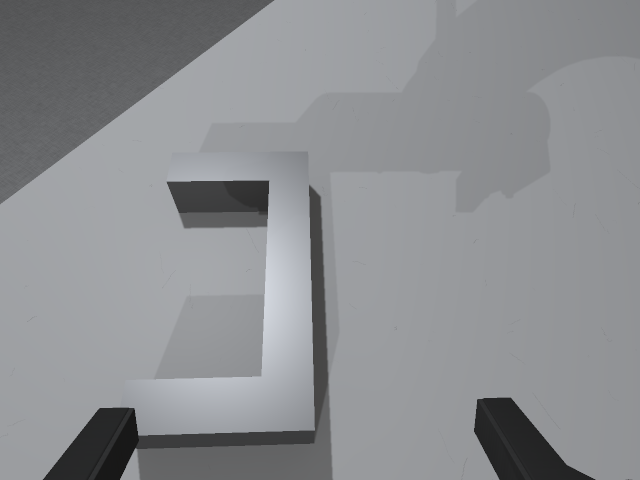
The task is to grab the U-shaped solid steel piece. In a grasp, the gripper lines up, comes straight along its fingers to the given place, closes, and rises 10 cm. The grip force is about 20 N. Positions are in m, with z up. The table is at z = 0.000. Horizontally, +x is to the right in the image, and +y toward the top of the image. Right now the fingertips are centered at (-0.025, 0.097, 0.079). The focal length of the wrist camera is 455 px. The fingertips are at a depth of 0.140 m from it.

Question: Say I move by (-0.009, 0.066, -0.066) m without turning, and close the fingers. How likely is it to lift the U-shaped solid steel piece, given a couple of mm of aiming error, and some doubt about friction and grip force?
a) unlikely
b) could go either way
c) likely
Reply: b

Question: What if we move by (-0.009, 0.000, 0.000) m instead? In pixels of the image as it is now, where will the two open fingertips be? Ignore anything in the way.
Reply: (108, 424) and (447, 414)
